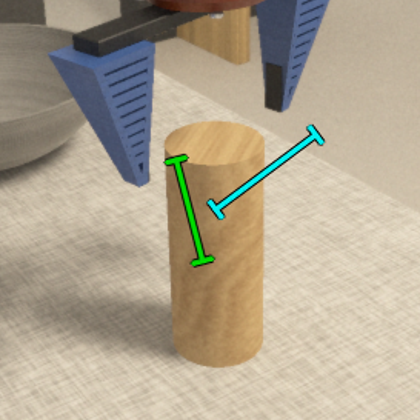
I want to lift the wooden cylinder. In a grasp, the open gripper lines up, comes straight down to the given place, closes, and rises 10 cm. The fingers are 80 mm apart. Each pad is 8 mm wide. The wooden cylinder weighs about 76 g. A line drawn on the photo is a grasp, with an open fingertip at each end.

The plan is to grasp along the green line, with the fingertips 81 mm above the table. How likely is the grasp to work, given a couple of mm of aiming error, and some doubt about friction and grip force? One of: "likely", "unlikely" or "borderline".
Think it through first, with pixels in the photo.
Open fingertips: (176, 160) and (202, 261)
Way in: clear.
The fingers overlap it by 17 mm from their tips.
They only catch its edge, so the first finger pushes it aside.
Answer: unlikely
